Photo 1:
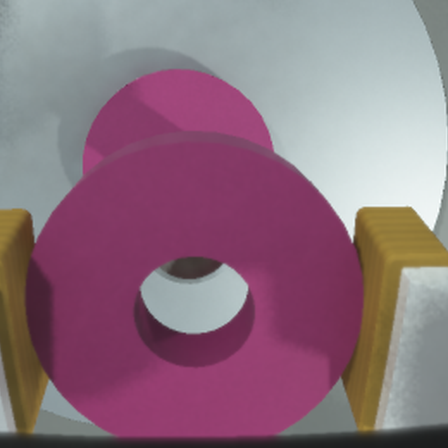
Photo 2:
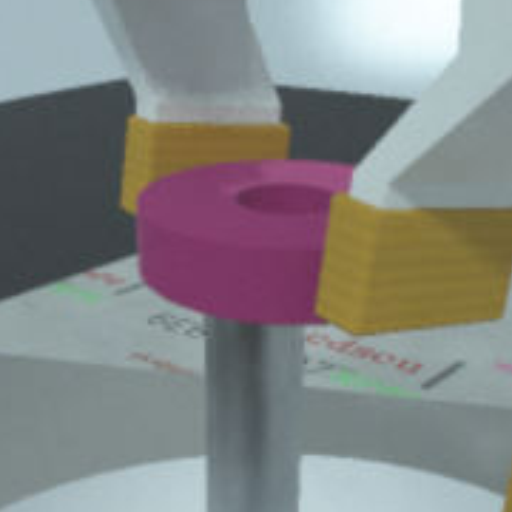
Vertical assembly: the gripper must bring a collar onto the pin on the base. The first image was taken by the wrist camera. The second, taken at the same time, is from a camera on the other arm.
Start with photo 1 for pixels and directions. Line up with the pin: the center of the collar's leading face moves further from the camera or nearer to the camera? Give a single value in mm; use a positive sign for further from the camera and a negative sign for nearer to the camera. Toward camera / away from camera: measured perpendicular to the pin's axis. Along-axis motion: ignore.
-5.9

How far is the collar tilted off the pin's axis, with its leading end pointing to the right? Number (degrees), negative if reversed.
+3

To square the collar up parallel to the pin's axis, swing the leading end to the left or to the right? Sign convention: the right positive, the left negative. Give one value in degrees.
-3
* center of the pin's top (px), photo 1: [189, 238]
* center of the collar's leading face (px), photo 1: [194, 284]
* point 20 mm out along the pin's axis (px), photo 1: [198, 293]
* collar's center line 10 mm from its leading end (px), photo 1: [194, 313]
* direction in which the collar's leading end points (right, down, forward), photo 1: [-0.01, -0.24, 0.97]
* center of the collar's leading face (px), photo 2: [286, 266]
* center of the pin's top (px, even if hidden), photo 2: [253, 289]
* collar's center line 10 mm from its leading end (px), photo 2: [287, 198]
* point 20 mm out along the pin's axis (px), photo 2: [251, 147]
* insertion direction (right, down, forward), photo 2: [0.08, 0.93, 0.37]
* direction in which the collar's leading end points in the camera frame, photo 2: [0.06, 0.91, 0.41]
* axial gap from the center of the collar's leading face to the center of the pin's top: 2.1 mm
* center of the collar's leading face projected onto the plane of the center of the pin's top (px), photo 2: [286, 280]
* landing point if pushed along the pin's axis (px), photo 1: [193, 279]
